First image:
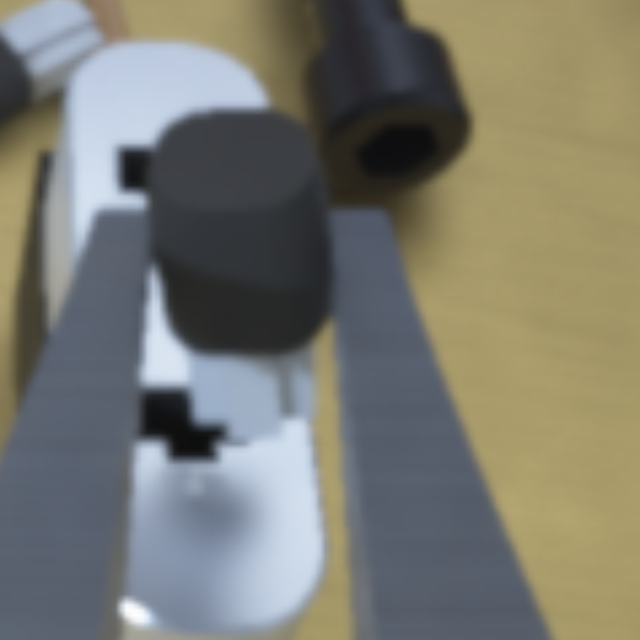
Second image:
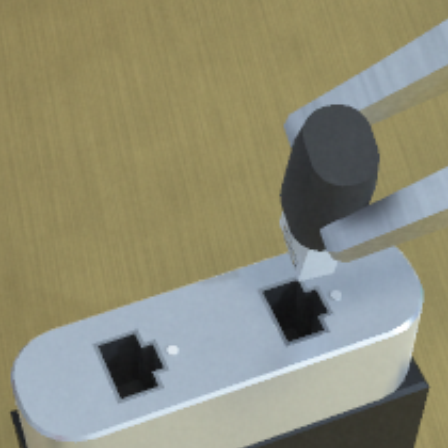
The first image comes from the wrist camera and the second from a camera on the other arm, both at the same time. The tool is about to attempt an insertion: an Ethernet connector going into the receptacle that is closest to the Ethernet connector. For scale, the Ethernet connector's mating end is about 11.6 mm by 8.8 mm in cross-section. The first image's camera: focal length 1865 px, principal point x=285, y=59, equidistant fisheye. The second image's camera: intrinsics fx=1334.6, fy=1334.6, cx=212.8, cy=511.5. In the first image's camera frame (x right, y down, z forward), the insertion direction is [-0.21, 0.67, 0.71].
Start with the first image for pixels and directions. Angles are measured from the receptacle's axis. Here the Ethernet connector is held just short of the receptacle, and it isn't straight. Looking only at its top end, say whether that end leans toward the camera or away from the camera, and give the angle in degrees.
Toward the camera, 5°
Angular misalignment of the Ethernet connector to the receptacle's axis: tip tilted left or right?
Right
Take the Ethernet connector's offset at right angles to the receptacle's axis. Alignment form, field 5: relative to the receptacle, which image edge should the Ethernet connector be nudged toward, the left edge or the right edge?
Left edge
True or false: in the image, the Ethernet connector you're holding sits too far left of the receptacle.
False
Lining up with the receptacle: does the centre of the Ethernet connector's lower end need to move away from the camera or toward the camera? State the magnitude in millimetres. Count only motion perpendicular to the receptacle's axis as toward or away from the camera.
Away, 2 mm
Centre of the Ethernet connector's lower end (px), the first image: x=255, y=392
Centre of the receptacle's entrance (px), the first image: x=188, y=414
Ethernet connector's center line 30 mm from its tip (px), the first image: x=237, y=205
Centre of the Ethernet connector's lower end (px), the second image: x=306, y=248
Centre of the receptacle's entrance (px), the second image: x=293, y=310
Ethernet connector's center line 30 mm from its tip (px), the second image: x=334, y=165
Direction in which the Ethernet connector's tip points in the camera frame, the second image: [-0.08, 0.24, 0.97]
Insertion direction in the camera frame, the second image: [0.01, 0.46, 0.89]
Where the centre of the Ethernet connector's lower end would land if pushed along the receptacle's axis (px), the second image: x=302, y=285
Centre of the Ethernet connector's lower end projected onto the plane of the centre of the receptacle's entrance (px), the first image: x=235, y=448
